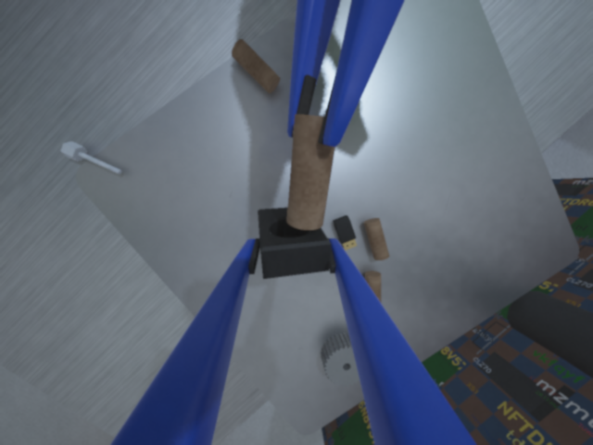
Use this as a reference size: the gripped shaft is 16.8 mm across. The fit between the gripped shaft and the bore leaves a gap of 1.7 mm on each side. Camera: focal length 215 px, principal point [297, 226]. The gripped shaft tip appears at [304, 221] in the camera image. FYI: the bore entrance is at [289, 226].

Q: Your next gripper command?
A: Tilt the gripped shaft's rear end 5° to the left and 2° toward the viewer, pivoting on its tip. Move the gripped shaft 7 mm to the left and 5 mm away from the viewer. Then guide it straight in.
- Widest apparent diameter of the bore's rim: 41 px
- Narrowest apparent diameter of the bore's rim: 19 px
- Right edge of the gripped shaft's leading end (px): [323, 223]
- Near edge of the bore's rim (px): [289, 236]
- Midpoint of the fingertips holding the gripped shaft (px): [309, 141]
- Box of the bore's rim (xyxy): [269, 217, 310, 236]
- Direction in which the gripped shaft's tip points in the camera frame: [-0.09, 0.90, 0.43]

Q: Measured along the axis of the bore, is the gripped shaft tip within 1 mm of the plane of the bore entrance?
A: No
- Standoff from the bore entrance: 5 mm
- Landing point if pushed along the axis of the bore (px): [304, 230]
